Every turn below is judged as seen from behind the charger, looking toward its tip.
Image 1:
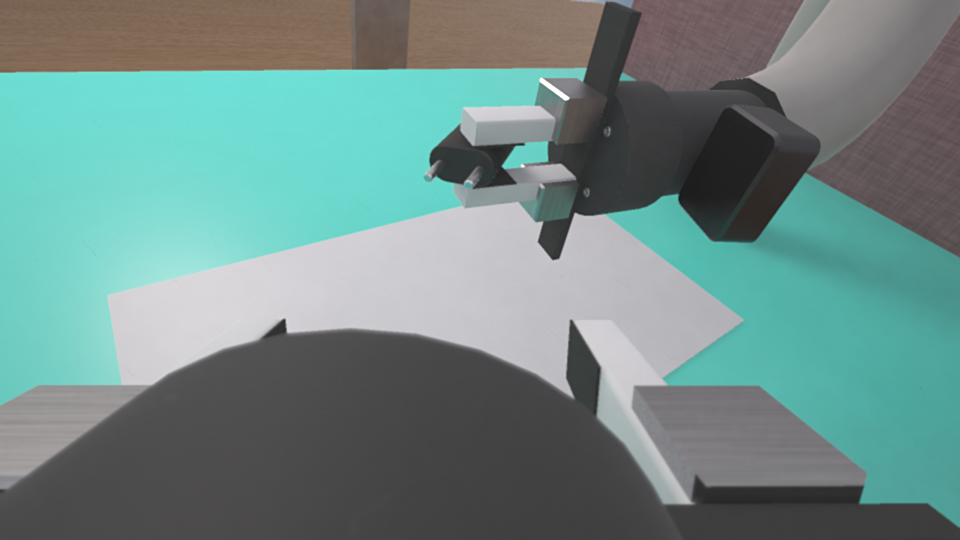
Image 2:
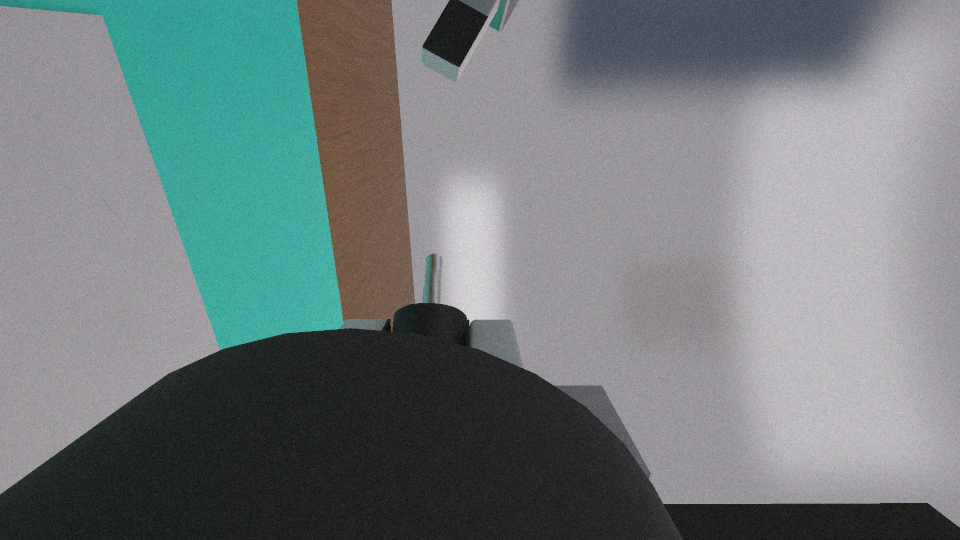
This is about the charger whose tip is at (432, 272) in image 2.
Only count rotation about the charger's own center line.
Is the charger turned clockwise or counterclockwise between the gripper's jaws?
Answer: Clockwise
